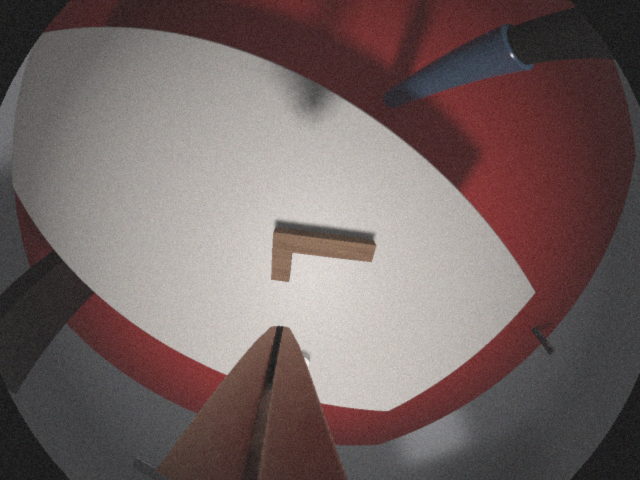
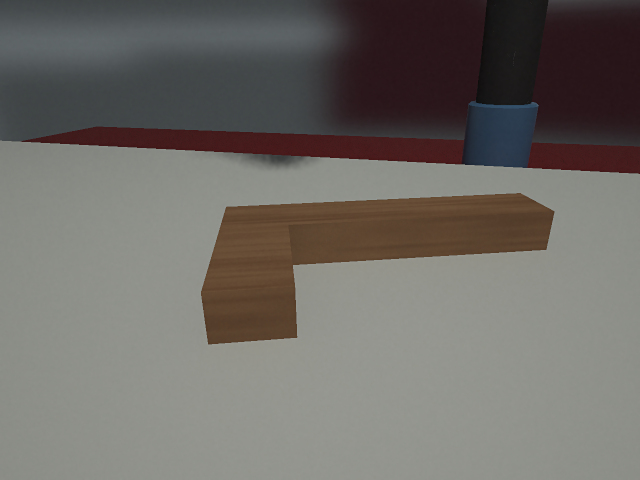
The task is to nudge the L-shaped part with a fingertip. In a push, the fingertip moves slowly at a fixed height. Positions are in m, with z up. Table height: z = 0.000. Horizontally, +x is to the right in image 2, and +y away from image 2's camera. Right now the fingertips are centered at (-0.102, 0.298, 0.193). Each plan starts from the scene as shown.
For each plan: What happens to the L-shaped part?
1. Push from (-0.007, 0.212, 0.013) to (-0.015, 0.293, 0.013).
It slides, and turns counterclockwise by about 20° (seen from above).
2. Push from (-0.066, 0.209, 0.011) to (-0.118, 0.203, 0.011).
It slides, and turns clockwise by about 15° (seen from above).
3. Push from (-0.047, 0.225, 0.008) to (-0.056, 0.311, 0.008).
It slides, and turns counterclockwise by about 45° (seen from above).
